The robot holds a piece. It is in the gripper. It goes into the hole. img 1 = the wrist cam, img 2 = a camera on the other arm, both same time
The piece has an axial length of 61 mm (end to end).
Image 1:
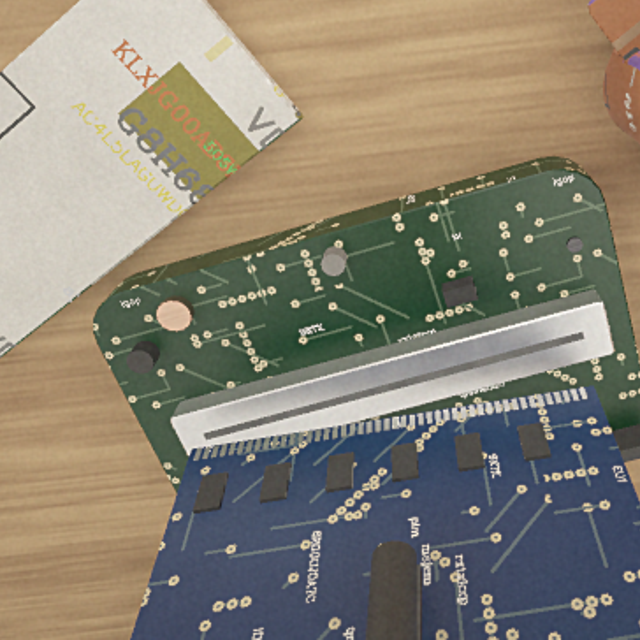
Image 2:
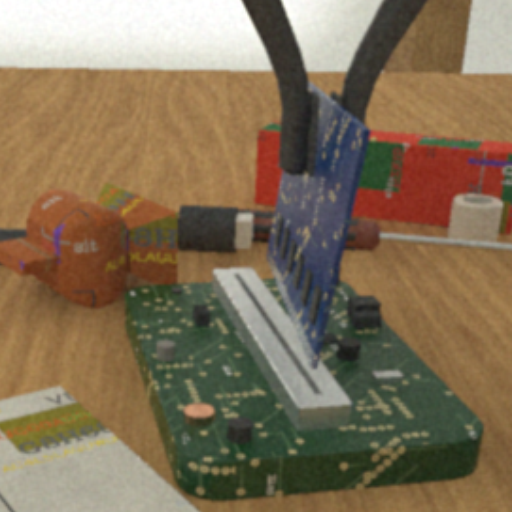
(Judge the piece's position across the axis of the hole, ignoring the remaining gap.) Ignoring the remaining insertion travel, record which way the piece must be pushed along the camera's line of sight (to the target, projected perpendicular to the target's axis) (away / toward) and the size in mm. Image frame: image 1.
Toward, 4.4 mm
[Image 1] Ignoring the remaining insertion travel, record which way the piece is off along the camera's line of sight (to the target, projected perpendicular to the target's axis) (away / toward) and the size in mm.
Away, 4.4 mm
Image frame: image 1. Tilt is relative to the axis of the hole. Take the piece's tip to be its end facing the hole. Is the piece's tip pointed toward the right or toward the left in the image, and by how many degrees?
Toward the left, 3°
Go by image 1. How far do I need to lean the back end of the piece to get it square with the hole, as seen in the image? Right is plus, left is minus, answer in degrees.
-3°
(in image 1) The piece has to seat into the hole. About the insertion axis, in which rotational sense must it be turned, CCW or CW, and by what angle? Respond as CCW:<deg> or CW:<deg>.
CCW:8
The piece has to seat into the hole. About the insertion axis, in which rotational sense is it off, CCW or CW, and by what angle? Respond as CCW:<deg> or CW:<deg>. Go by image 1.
CW:8
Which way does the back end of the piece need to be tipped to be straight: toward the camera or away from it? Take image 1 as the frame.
The back end needs to be tipped toward the camera.
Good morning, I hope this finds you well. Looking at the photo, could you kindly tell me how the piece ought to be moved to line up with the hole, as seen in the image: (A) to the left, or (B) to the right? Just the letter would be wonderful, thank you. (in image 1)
A
